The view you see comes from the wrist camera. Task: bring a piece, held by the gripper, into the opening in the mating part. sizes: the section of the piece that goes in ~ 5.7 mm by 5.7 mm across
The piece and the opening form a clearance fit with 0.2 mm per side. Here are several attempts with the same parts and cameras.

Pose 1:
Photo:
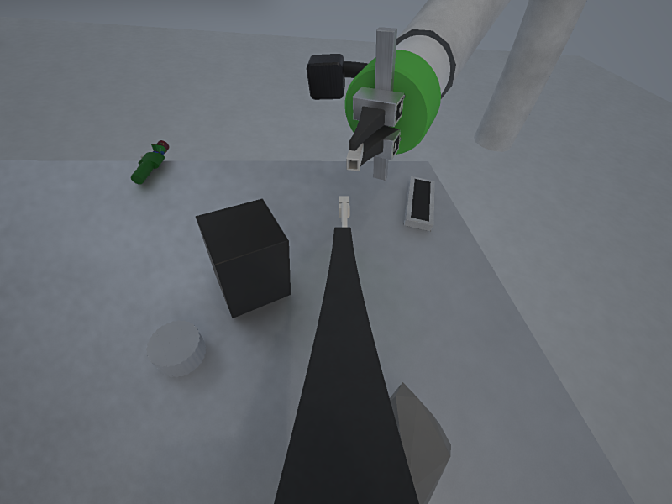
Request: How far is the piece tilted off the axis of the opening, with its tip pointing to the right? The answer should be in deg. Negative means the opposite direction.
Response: -8.0

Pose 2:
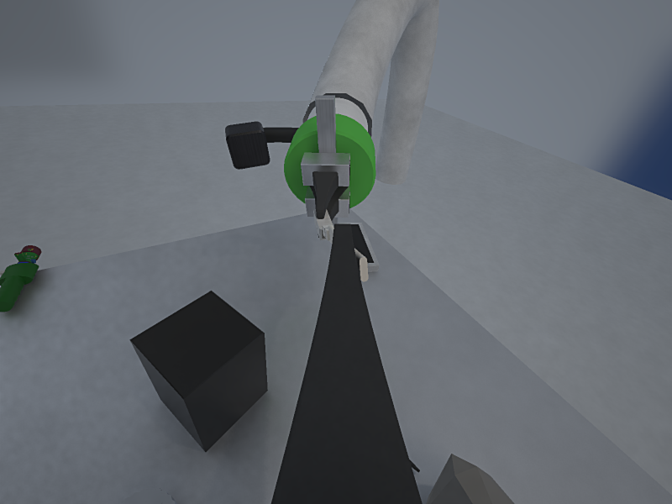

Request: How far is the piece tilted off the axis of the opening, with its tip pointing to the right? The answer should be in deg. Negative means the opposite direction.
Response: -6.3

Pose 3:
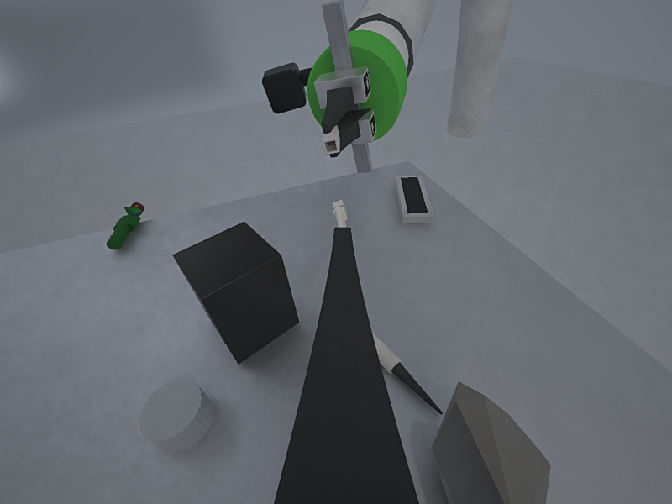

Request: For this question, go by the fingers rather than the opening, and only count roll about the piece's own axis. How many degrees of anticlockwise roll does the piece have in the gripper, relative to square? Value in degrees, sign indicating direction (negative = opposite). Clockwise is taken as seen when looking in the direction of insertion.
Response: 19.3

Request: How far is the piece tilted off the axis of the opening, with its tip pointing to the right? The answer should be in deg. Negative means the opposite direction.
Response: -4.0
